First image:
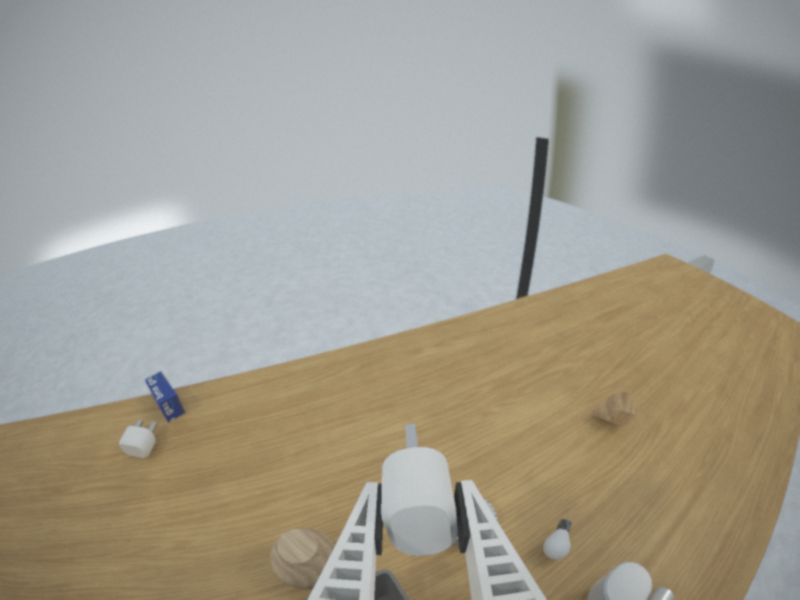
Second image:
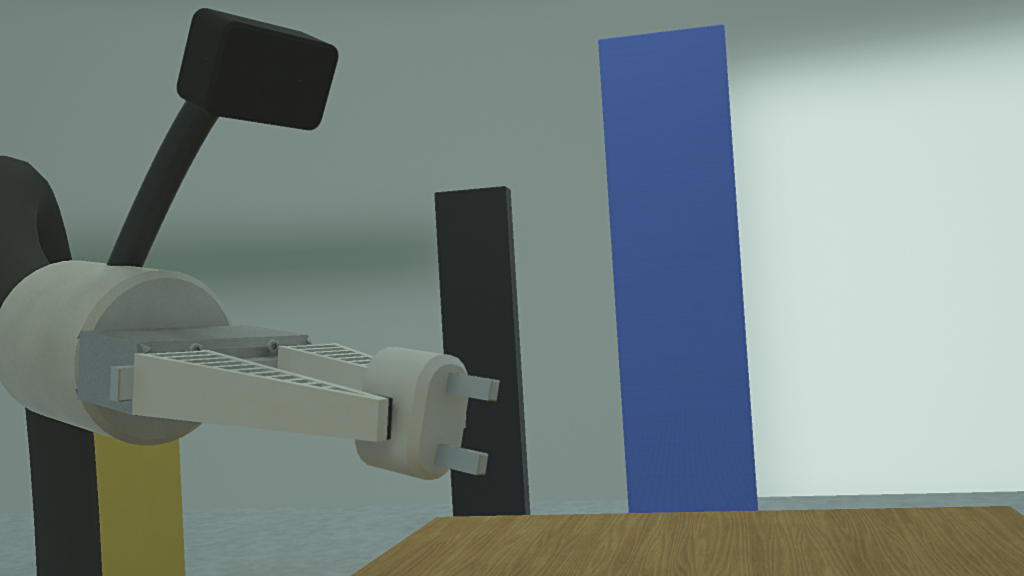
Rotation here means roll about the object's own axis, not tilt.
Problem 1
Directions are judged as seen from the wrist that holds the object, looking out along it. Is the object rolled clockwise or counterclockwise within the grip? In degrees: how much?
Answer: 9° counterclockwise
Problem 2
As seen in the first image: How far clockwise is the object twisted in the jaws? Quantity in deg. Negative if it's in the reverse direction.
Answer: -9
